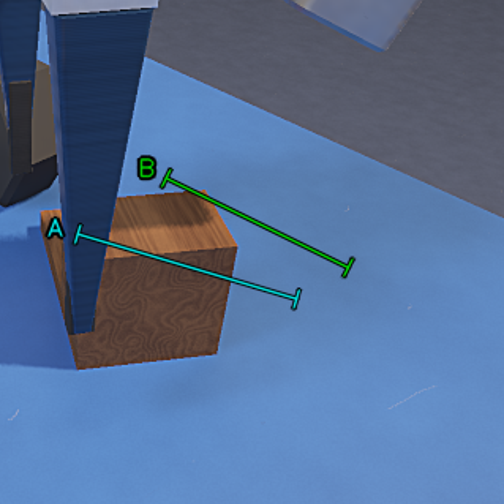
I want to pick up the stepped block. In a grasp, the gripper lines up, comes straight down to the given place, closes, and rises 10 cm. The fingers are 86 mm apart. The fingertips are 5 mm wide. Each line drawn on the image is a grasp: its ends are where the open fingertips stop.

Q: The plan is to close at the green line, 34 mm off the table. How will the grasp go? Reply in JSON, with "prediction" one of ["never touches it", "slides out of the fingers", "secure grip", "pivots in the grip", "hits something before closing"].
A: {"prediction": "never touches it"}
